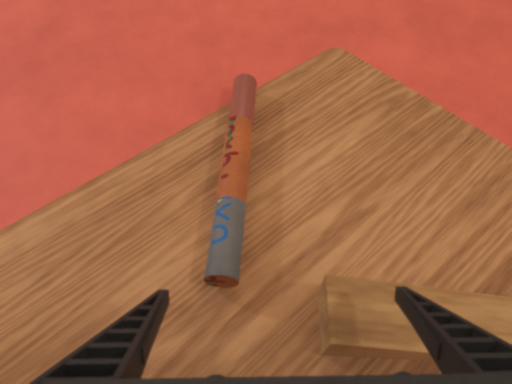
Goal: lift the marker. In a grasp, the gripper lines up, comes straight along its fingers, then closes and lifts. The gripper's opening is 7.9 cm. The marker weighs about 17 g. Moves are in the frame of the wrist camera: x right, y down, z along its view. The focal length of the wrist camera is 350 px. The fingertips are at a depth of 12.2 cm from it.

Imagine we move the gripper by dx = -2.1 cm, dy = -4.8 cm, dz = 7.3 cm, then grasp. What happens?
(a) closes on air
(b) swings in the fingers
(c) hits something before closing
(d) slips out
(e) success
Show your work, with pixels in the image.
Open fingertips: (164, 171) and (306, 170)
Their height above the table: 0.8 cm
Way in: clear.
The fingers overlap it by 1.5 cm from their tips.
Width at the pads: 1.5 cm
Once gripped, the pads press on it about 5° from head-on.
Weight: about 17 g
Center of mass: (235, 162)
The pads can hold that.
Answer: e

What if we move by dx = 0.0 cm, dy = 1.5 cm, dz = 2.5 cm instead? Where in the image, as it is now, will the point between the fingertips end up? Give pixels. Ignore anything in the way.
(277, 312)

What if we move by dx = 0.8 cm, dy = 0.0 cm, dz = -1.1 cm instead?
(310, 304)
